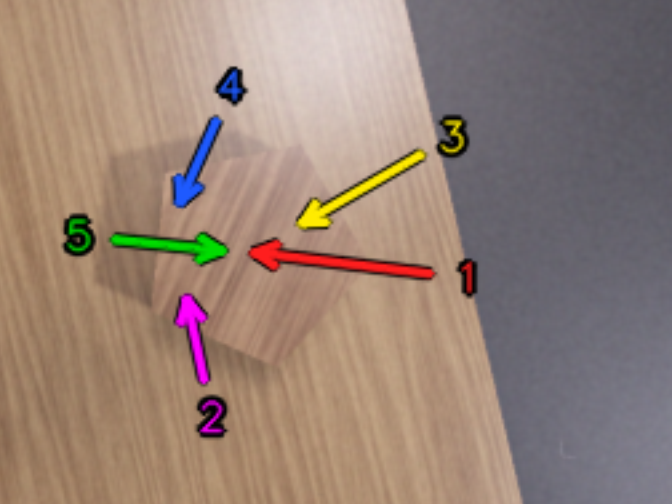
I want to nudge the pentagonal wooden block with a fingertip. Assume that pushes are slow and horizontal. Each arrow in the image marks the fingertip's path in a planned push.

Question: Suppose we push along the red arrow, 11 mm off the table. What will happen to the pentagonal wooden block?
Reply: It slides along with almost no turn.
